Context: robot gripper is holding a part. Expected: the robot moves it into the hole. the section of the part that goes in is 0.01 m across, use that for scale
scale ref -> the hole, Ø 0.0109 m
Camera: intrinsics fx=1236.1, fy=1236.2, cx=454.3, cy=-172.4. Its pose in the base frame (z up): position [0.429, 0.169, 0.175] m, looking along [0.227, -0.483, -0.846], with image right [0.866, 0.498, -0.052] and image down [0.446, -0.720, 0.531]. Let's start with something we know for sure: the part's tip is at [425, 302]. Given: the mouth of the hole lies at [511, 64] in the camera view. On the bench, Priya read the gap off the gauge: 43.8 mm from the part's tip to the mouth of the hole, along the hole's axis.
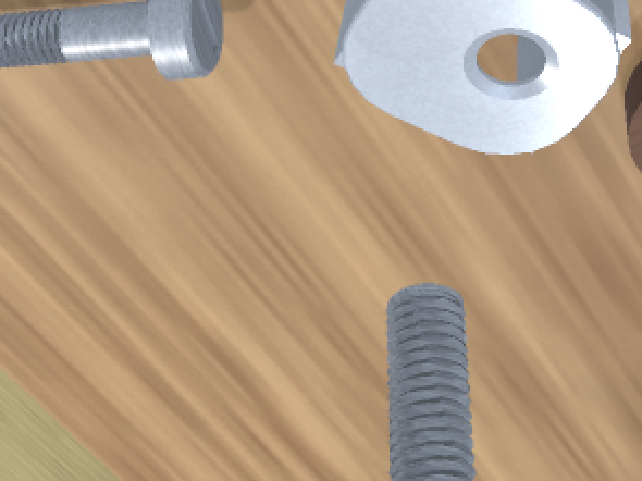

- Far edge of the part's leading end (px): [424, 323]
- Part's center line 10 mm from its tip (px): [428, 380]
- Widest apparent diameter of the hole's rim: 70 px
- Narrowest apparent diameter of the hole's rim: 52 px
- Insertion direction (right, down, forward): [0.05, -0.53, 0.85]
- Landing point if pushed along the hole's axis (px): [445, 62]
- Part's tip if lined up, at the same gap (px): [506, 307]
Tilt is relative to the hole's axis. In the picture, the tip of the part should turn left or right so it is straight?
right
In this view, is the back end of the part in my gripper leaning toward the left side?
No
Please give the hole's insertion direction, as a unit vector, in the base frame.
[0.00, 0.00, -1.00]
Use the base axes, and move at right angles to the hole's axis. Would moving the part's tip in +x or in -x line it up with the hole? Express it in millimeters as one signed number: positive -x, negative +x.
-8.8
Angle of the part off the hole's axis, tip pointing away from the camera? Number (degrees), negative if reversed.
-7
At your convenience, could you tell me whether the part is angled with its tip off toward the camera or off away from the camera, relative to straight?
Toward
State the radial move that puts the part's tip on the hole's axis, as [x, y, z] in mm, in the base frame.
[8.8, 5.0, 0.0]
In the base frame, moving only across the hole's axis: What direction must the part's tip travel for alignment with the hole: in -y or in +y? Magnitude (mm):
+y, 5.0 mm
